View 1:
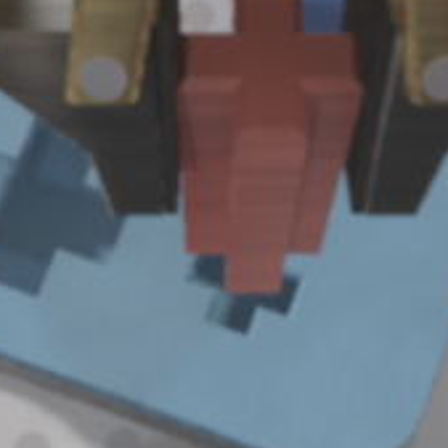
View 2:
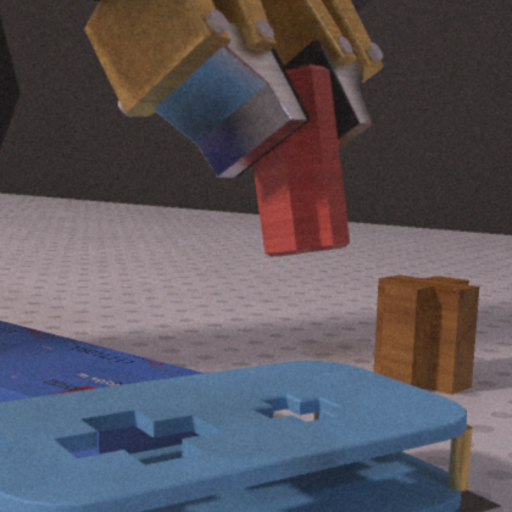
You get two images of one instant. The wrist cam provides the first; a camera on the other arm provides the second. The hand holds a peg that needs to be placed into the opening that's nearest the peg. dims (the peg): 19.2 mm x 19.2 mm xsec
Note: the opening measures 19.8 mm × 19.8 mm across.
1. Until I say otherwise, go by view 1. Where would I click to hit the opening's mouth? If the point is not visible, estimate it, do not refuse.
x=245, y=278
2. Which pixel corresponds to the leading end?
x=251, y=234
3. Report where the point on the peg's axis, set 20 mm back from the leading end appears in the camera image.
x=259, y=162
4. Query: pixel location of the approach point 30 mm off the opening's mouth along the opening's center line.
x=254, y=235
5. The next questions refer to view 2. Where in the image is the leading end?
x=307, y=252
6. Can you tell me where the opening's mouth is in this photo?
x=296, y=407
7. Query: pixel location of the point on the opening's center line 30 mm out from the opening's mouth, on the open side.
x=300, y=285
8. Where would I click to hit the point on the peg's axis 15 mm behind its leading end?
x=299, y=187
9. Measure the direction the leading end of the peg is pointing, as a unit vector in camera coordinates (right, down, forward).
[0.13, 0.99, 0.10]
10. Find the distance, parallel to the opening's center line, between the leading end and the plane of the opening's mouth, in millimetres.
38 mm
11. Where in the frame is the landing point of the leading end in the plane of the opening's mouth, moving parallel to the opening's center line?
x=301, y=409
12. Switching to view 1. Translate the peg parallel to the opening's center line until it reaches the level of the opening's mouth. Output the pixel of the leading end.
x=241, y=290
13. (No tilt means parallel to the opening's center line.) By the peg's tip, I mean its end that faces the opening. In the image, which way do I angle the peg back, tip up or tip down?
Tip up
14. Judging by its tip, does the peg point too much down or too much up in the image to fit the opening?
down
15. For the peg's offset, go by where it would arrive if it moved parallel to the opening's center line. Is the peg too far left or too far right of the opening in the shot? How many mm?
Left, 1 mm
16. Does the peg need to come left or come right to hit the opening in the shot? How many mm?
Right, 1 mm
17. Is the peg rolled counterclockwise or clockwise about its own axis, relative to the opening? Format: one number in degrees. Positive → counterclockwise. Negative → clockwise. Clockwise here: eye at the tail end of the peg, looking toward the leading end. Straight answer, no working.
20.2
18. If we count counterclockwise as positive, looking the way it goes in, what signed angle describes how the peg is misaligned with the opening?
20.2°
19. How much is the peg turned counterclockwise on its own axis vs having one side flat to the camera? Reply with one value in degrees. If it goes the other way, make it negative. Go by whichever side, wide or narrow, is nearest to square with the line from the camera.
6.1
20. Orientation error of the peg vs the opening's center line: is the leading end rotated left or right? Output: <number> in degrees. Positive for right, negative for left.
0.1
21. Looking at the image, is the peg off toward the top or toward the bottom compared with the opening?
It's off toward the bottom of the image.
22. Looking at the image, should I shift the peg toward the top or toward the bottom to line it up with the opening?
Shift it toward the top of the image.
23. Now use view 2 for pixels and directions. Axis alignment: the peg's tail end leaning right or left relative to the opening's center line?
Left
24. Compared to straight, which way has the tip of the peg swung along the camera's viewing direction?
Toward the camera
